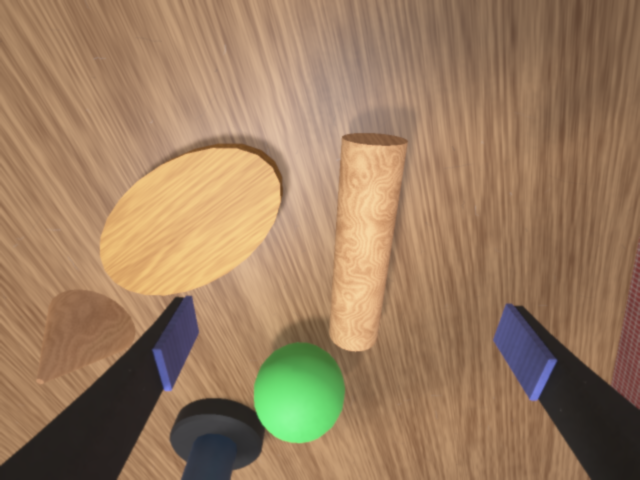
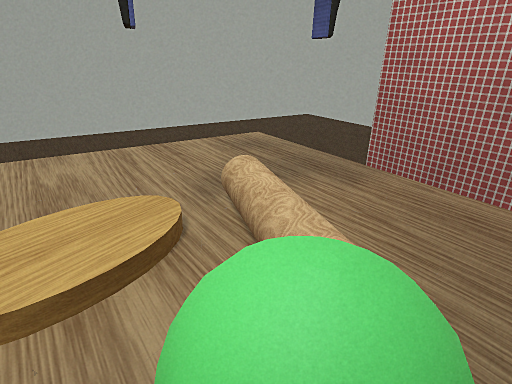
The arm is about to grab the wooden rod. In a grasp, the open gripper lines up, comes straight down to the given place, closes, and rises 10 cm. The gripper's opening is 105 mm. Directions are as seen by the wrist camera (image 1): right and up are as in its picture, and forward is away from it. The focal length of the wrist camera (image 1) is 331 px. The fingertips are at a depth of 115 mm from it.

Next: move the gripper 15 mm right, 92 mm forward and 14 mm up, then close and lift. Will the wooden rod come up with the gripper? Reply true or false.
false

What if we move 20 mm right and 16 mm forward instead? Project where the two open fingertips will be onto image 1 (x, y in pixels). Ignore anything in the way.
(262, 305) and (528, 312)

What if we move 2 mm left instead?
(189, 314) and (491, 321)

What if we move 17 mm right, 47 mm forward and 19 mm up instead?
(267, 254) and (481, 259)

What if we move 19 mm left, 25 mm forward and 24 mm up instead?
(174, 243) and (422, 249)
